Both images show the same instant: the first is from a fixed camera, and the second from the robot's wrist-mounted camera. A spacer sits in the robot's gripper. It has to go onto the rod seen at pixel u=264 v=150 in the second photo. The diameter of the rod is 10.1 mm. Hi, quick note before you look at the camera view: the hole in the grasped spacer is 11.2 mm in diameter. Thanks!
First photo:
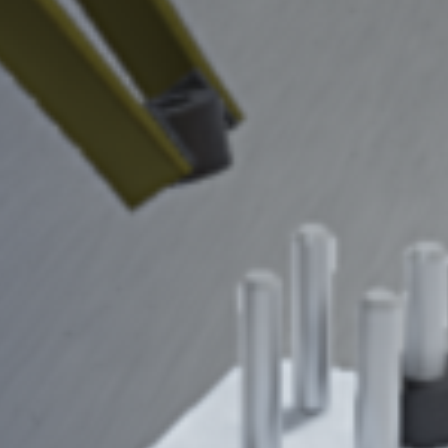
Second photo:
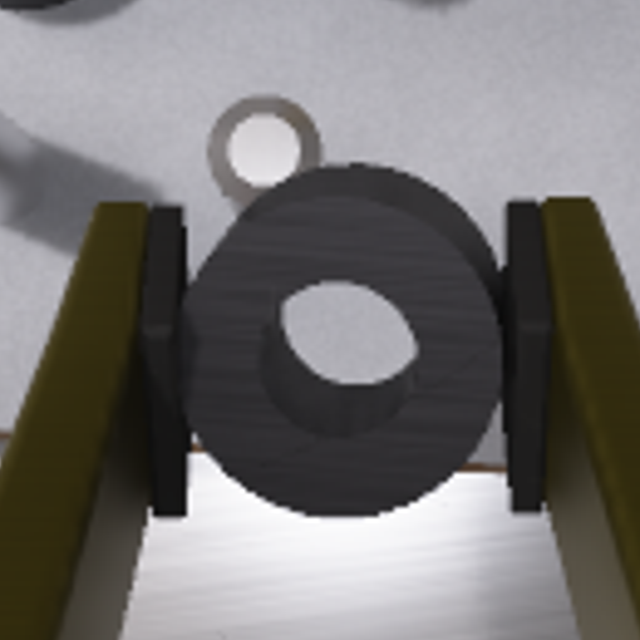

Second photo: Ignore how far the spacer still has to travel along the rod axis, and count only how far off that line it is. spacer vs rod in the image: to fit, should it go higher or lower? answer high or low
high
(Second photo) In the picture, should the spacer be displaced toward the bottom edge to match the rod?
No
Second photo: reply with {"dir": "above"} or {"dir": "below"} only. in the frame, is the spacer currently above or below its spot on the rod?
{"dir": "below"}
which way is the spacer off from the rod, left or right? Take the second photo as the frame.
right
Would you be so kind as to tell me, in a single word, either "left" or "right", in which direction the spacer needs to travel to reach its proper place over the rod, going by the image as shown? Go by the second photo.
left
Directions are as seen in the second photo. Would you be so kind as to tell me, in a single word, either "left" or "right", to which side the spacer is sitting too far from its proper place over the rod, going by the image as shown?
right
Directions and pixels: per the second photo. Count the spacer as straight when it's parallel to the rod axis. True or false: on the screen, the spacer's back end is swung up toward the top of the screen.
False
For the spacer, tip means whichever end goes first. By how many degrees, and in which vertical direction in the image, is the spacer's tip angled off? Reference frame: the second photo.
13.7° up
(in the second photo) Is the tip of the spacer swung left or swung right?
It's swung right.
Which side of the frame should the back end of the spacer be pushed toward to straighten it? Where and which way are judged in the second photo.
Right
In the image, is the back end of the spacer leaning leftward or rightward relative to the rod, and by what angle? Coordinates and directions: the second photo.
Leftward, 4.6°
